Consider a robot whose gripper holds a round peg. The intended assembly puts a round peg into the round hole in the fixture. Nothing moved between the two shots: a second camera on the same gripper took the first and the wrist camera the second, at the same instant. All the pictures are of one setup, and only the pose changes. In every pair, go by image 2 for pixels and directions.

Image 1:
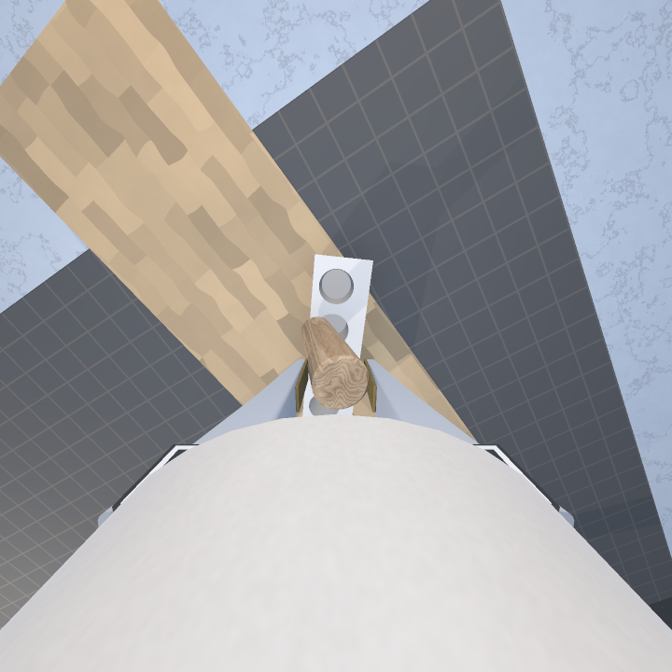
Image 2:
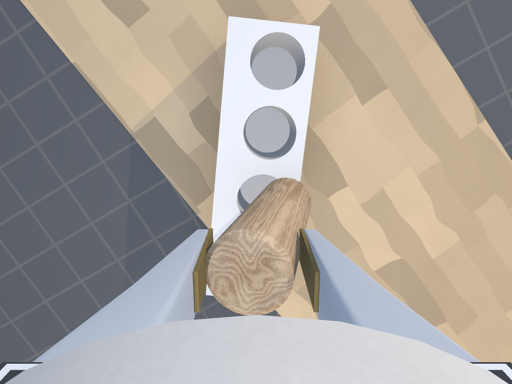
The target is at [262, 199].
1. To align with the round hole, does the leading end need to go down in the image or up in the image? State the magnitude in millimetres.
Down, 0.3 mm
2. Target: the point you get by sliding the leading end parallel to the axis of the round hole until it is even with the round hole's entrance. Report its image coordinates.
[285, 199]

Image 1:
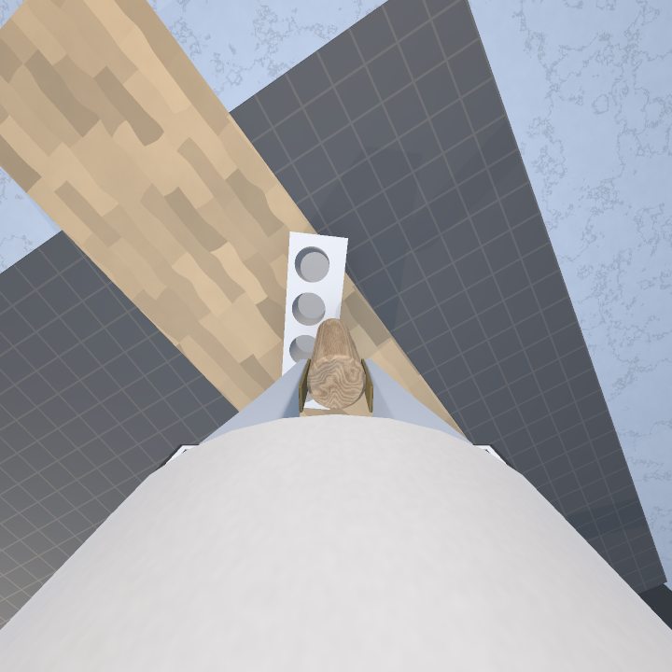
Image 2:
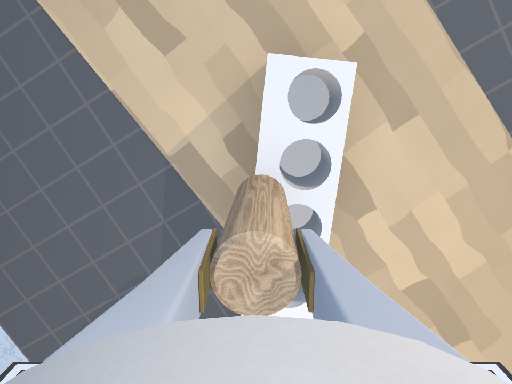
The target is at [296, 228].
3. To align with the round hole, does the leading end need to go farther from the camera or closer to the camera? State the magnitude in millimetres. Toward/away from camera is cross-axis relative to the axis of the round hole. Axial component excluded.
Farther, 25.7 mm
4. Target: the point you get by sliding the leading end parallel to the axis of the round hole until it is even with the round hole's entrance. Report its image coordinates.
[261, 194]
